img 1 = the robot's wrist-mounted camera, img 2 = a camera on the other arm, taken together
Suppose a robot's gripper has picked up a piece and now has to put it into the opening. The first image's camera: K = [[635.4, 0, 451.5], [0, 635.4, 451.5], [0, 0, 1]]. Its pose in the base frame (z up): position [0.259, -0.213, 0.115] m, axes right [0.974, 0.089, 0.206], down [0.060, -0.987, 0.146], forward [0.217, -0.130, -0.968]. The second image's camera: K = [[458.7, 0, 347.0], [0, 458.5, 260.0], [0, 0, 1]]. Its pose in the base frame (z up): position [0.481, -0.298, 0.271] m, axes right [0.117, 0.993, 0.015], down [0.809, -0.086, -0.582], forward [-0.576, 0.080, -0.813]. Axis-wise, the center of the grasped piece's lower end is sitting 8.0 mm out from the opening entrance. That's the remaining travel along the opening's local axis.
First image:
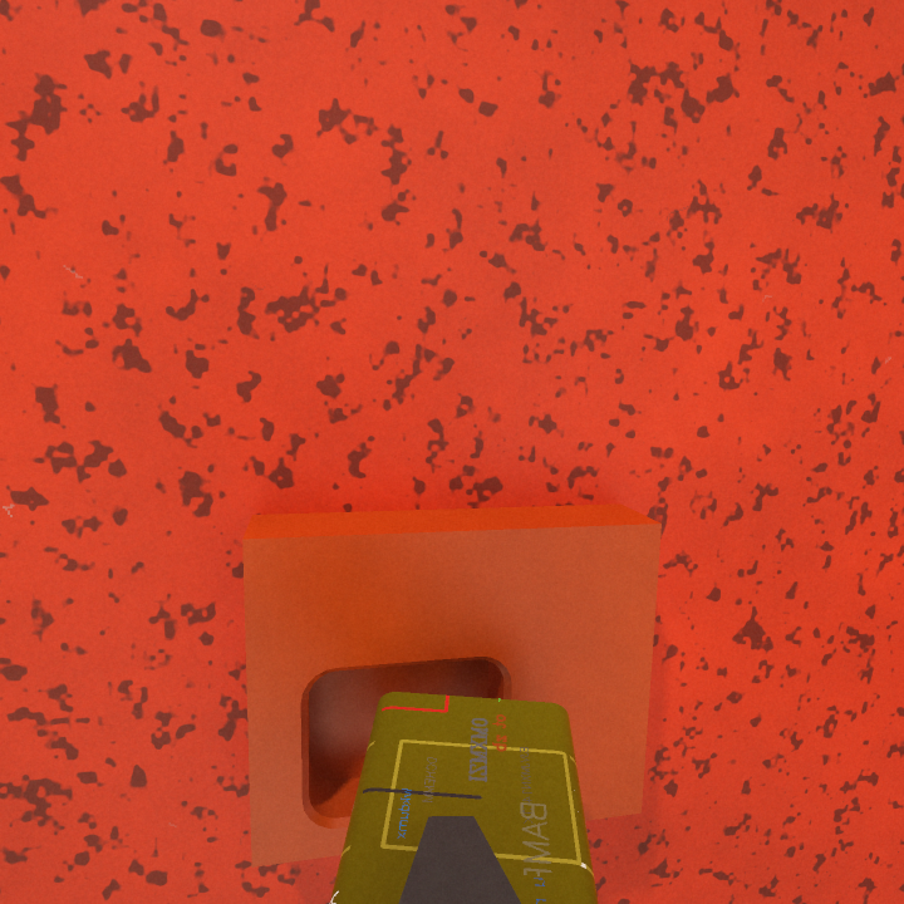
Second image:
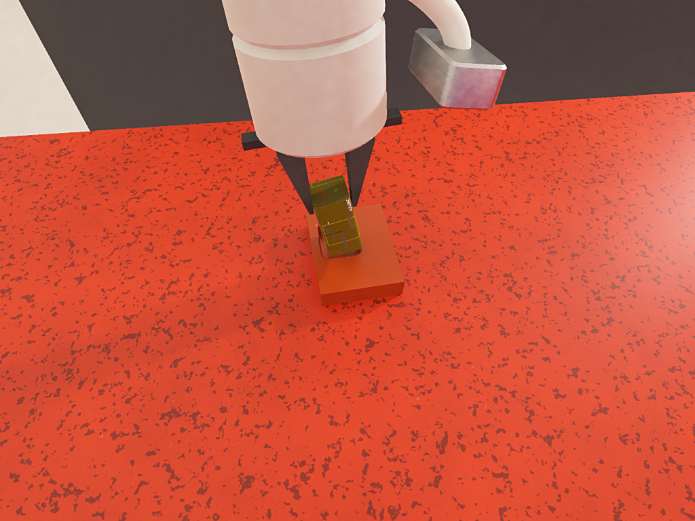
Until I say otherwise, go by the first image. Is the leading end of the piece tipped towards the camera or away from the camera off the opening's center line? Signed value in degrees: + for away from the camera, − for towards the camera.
-7

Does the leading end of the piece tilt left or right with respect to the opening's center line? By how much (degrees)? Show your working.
Leading end at (470, 755)
10 mm back along its center line: (468, 808)
If it were straight, that would be at (486, 797)
The difference has a component of 20.8 px left
At about 6.9 px/mm, that's 20.8 / 6.9 = 3.0 mm
Its back end leans asin(3.0 / 10) = 17° that way, so its leading end points right
Answer: 17 degrees right

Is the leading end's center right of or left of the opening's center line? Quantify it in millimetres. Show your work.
Leading end at (470, 755), opening at (409, 742)
Gap along the axis ≈ 8.0 mm
Pushed straight in, it lands at (459, 727)
Its miss has a component of 52.3 px right
Scale that way ≈ 5.89 px/mm
Offset = 52.3 / 5.89 = 8.9 mm
Answer: 8.9 mm right

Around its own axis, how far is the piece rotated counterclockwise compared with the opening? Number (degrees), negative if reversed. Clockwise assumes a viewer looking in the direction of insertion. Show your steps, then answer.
Across its leading end, its midline runs from (377, 748) to (563, 762)
Matched to the opening, that would run from (377, 748) to (563, 762)
So it's rolled about 0°
Answer: 0
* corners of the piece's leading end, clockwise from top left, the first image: (377, 690), (570, 703), (557, 817), (378, 803)
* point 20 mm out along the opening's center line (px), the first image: (429, 825)
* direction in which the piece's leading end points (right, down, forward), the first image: [0.06, -0.33, 0.94]
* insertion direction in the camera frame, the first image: [-0.21, -0.15, 0.97]
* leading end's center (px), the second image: (343, 239)
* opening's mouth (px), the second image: (338, 237)
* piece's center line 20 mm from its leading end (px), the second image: (336, 216)
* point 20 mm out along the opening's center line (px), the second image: (338, 218)
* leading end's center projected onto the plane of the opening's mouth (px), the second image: (343, 246)
